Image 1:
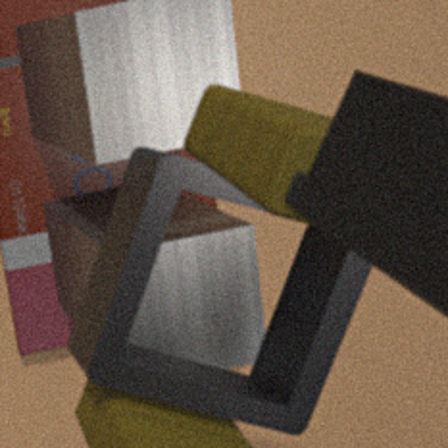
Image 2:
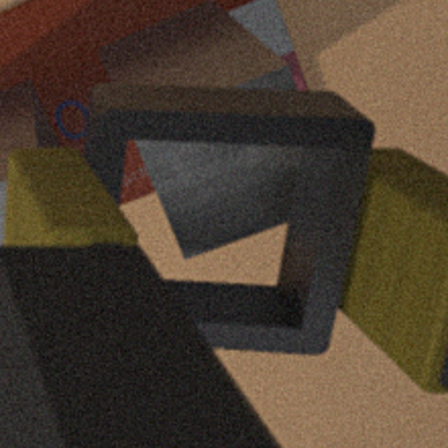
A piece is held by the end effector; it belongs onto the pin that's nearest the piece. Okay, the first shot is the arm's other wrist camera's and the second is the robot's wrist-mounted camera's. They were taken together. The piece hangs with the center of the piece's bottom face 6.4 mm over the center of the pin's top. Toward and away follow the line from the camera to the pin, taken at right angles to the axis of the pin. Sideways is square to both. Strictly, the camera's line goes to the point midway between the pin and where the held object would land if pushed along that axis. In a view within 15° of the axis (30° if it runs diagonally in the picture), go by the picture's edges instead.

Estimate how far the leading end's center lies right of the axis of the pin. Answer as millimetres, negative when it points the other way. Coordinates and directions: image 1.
-1.2
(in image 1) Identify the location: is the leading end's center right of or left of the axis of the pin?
Left
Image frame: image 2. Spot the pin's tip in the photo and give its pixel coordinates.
x=234, y=167
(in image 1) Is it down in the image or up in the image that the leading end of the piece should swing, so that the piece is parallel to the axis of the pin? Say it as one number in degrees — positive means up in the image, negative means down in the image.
0
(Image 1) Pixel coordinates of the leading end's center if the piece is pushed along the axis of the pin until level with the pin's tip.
x=185, y=268
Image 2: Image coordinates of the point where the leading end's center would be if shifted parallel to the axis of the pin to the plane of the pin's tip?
x=189, y=184
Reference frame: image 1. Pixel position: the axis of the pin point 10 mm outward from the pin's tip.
x=215, y=326
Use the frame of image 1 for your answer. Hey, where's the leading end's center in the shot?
x=201, y=278
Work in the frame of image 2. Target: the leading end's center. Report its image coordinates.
x=198, y=200
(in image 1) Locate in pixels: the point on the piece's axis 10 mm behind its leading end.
x=228, y=295
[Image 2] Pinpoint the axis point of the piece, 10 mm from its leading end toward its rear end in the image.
x=212, y=228
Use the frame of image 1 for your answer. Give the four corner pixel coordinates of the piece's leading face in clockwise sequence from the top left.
x=133, y=143, x=342, y=202, x=263, y=404, x=64, y=352
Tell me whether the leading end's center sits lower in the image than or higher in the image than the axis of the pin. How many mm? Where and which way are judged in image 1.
6.2 mm higher
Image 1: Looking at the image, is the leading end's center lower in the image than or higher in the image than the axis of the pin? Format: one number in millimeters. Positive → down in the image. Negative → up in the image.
-6.2
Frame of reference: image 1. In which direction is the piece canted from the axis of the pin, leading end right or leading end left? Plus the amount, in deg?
0°
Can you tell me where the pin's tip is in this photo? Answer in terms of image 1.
x=190, y=308
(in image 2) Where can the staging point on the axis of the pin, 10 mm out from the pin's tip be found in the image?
x=250, y=192
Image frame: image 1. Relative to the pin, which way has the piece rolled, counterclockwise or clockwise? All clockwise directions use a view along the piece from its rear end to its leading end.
Clockwise
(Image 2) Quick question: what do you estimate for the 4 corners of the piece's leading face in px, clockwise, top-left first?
x=90, y=82, x=343, y=90, x=299, y=311, x=70, y=297
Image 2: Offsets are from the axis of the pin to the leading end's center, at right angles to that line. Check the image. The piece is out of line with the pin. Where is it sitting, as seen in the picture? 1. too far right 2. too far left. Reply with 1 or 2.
2
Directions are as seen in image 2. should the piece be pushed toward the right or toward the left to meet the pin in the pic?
toward the right
